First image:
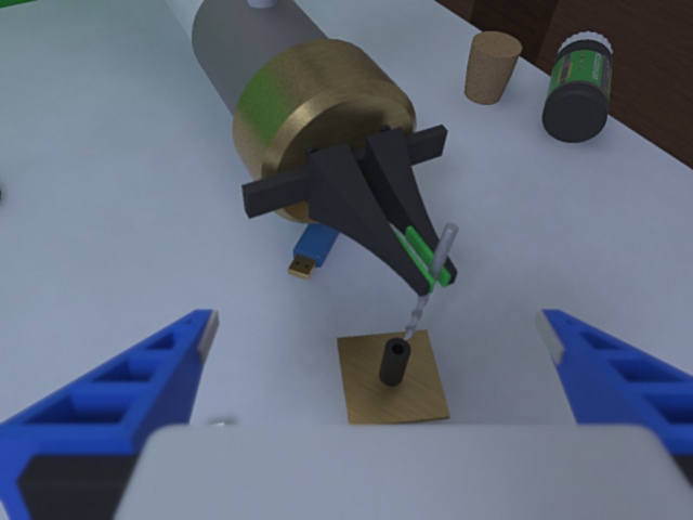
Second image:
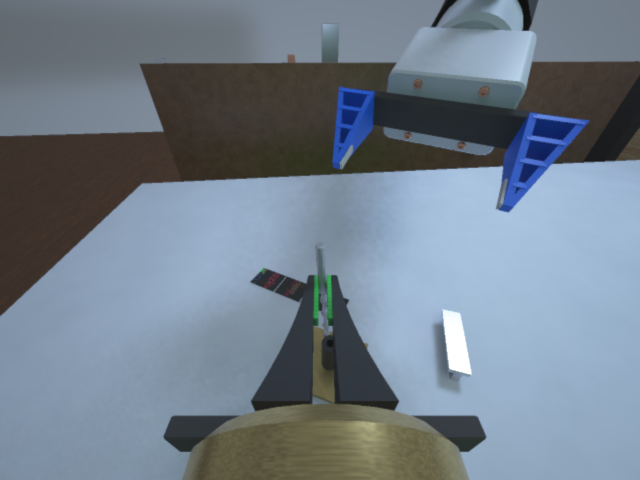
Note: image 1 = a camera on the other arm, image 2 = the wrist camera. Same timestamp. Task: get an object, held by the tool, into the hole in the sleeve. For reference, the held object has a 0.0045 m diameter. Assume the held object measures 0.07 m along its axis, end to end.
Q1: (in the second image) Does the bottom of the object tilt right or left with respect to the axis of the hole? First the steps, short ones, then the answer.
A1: Bottom at [326, 334]
50 mm back along its center line: [321, 275]
If it were straight, that would be at [327, 278]
The difference has a component of 6.0 px left
At about 1.99 px/mm, that's 6.0 / 1.99 = 3.0 mm
Its back end leans asin(3.0 / 50) = 3° that way, so its bottom points right
=> Right

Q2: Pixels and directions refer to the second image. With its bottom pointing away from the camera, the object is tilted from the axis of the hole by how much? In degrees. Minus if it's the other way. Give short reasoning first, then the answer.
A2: Bottom at [326, 334]
50 mm back along its center line: [321, 275]
If it were straight, that would be at [327, 278]
The difference has a component of 2.1 px away from the camera
At about 1.44 px/mm, that's 2.1 / 1.44 = 1.5 mm
Its back end leans asin(1.5 / 50) = 2° that way, so its bottom points towards the camera
=> -2

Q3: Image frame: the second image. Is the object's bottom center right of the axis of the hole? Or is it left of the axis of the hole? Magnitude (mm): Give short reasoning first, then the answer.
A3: Bottom at [326, 334], hole at [330, 343]
Gap along the axis ≈ 9.4 mm
Pushed straight in, it lands at [326, 342]
Its miss has a component of 4.5 px left
Scale that way ≈ 1.55 px/mm
Offset = 4.5 / 1.55 = 2.9 mm
=> 2.9 mm left
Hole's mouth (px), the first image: [397, 349]
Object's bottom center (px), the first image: [407, 336]
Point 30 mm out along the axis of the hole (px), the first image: [407, 311]
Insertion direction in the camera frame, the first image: [-0.06, 0.63, 0.78]
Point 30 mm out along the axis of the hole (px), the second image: [331, 314]
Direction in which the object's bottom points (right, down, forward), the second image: [0.06, 0.81, 0.58]
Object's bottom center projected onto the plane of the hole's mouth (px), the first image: [404, 347]
